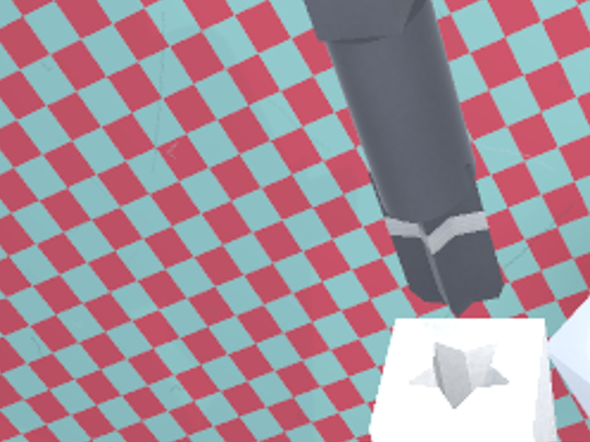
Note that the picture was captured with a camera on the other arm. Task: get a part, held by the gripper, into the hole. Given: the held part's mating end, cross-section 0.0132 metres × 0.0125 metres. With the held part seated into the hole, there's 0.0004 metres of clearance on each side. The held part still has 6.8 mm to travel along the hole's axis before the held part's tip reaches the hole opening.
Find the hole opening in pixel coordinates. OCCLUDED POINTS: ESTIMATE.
[461, 371]
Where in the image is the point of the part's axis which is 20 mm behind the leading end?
[425, 169]
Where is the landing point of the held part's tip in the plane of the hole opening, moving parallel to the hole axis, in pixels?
[470, 328]
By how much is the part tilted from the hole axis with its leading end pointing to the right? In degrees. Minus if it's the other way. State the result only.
6
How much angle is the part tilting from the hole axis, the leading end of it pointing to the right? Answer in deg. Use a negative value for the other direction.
6
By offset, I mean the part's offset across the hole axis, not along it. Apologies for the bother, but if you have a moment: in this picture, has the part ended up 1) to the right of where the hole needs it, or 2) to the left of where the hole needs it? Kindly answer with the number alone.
1
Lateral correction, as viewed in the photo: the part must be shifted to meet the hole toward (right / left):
Left
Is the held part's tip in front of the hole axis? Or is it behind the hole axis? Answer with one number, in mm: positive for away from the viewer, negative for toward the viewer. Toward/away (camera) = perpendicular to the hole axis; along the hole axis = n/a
8.7
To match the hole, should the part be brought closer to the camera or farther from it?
Closer
